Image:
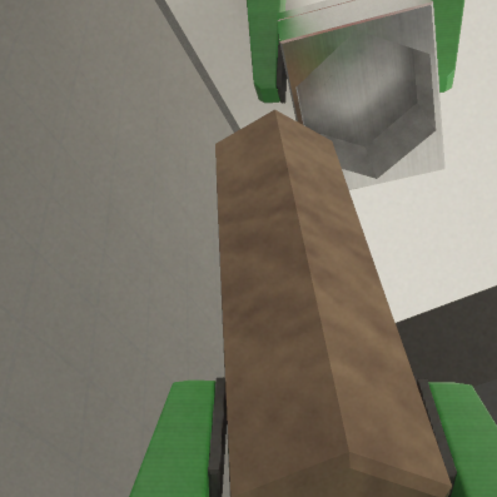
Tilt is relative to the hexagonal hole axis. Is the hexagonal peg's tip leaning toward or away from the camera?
It's leaning toward the camera.
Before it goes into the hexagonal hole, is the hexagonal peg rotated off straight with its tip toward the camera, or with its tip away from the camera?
It's rotated with its tip toward the camera.
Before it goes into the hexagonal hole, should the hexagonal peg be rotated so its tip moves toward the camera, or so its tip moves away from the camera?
It should be rotated so its tip moves away from the camera.
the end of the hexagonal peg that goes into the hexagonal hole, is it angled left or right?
left
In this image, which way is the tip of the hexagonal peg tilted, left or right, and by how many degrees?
Left, 3 degrees
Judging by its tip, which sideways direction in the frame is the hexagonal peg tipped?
Left
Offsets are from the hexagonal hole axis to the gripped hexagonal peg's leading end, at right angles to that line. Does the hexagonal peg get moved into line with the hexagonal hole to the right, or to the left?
right
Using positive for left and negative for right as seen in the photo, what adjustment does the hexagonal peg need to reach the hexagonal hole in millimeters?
-21.8 mm
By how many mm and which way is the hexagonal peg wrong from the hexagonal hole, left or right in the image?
21.8 mm left
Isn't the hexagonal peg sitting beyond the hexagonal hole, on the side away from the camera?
Yes
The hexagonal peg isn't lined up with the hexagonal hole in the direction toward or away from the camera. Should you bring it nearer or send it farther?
Nearer
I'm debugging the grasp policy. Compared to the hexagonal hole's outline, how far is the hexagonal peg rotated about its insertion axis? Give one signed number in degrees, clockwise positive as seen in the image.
14°
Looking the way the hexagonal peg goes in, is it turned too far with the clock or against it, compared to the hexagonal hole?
With it
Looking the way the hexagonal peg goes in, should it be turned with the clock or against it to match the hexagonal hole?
Against it
